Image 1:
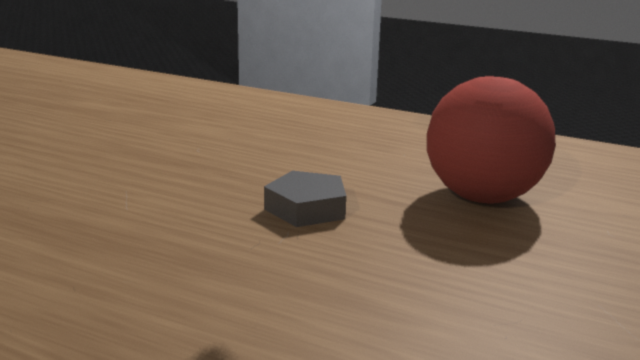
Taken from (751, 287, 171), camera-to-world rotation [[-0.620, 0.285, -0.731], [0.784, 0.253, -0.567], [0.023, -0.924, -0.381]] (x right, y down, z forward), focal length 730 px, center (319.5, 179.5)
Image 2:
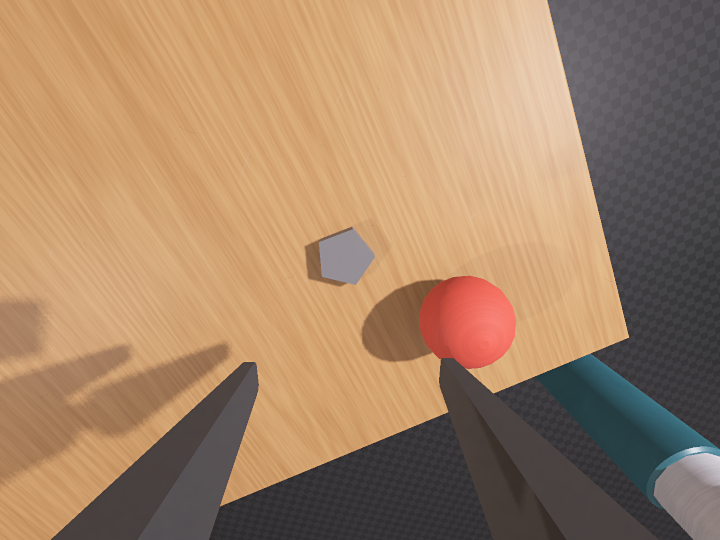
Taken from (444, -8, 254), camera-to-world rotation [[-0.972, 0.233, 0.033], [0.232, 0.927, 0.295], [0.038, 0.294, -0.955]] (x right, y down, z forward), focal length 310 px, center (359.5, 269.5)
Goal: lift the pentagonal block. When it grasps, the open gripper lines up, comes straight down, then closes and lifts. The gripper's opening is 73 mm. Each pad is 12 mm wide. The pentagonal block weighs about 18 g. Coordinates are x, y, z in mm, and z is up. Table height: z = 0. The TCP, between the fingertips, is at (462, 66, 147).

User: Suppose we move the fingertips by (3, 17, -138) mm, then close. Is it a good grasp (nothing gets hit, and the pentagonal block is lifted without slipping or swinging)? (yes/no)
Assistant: no

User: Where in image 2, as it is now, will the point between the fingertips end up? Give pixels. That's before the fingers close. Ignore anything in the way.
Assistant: (350, 289)
